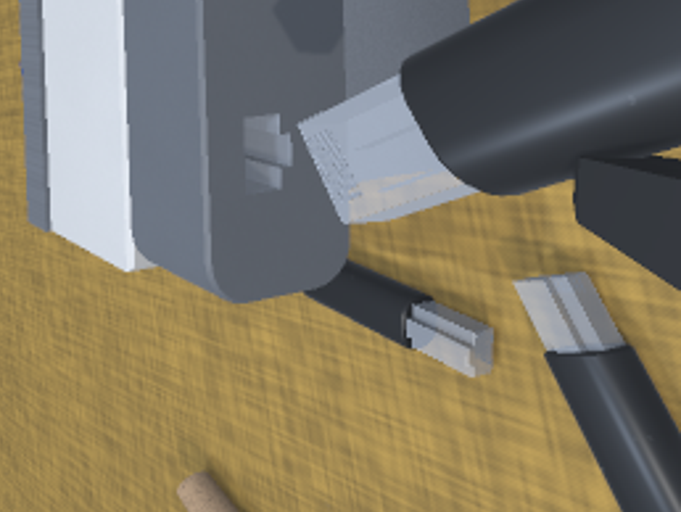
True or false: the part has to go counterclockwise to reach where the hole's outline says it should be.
True.
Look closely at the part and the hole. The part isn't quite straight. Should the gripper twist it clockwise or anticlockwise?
anticlockwise
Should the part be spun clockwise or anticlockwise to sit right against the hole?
anticlockwise
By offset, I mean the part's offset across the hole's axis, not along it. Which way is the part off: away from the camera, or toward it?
toward
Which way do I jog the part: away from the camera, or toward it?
away
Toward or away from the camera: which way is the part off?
Toward the camera
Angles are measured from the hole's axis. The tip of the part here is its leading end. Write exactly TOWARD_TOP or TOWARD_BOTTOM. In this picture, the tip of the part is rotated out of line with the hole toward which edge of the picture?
TOWARD_BOTTOM
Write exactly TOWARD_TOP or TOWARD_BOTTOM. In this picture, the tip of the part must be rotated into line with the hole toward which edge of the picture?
TOWARD_TOP
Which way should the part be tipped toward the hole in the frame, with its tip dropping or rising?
rising
